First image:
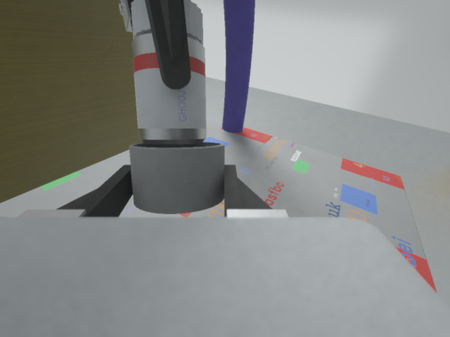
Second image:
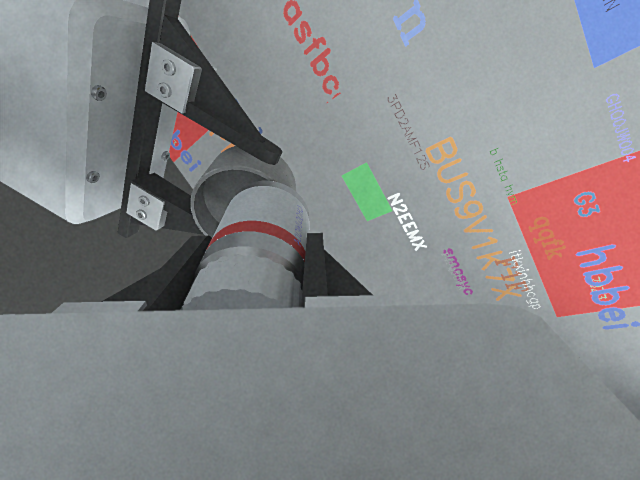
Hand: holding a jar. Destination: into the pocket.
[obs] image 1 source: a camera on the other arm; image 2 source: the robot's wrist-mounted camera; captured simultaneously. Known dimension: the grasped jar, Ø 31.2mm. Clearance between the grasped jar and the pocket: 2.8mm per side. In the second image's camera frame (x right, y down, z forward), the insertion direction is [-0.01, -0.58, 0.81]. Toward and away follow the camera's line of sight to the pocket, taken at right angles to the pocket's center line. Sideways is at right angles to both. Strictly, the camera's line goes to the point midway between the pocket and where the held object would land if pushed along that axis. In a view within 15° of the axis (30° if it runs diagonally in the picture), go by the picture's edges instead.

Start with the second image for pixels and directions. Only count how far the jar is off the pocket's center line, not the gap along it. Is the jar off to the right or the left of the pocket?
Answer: It's off to the right.

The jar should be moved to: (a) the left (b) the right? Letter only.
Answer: a
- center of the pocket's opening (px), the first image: [178, 144]
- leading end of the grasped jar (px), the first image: [174, 142]
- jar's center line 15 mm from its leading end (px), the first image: [172, 110]
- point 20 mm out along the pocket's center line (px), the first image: [177, 96]
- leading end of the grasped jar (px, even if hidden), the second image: [270, 215]
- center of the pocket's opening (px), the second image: [242, 214]
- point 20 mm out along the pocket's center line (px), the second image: [230, 244]
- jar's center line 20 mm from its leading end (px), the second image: [262, 245]
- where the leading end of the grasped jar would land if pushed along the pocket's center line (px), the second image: [270, 215]
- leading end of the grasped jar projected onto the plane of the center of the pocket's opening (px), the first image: [174, 142]
